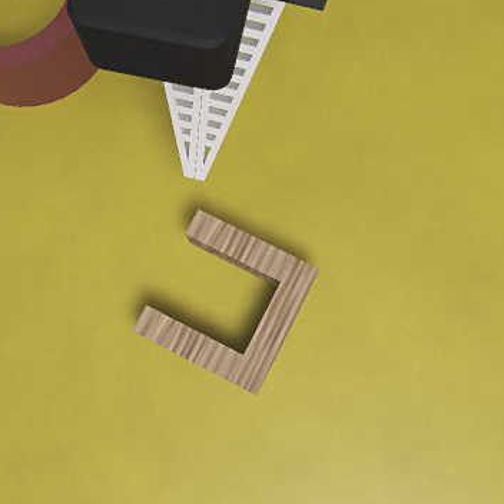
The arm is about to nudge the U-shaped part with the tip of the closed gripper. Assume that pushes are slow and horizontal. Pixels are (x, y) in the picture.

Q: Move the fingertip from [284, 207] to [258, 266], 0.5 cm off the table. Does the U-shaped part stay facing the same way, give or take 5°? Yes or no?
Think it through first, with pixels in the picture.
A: In the picture, it goes mostly down.
The center of mass is at [238, 308].
The push's line passes through the center of mass.
Pushing down, through the center of mass, slides it with almost no turn.
Answer: Yes
